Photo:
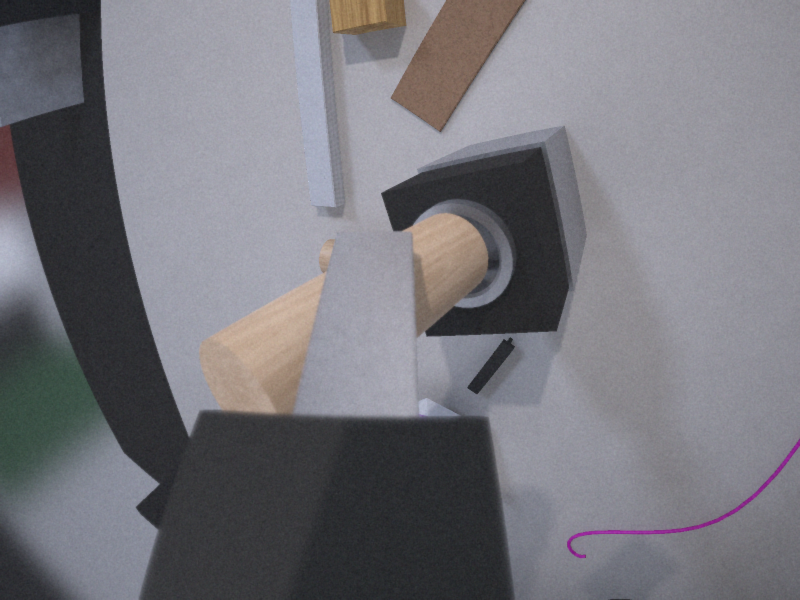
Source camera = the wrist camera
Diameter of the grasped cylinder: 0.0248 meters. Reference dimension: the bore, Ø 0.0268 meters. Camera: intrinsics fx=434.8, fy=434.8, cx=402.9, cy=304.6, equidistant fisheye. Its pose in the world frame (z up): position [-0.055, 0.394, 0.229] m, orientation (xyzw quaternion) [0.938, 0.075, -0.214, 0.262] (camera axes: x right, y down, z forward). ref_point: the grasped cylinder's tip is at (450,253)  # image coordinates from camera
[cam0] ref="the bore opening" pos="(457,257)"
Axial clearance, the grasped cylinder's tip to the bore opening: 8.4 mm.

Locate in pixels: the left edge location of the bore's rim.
(419,250)
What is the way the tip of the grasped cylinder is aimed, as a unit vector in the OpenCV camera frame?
[0.57, -0.42, 0.70]
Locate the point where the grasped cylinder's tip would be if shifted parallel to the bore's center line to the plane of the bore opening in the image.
(459,243)
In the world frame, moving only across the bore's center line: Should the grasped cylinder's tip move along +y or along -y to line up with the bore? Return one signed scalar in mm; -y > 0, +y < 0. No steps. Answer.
+4.8
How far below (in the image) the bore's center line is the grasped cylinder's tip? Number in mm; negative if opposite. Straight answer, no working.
-4.8
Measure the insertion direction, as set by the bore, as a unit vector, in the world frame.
[0.00, 0.00, -1.00]
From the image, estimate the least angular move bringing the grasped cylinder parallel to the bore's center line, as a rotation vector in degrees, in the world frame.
[0, 9, 0]
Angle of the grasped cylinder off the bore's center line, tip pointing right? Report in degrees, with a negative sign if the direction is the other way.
+9
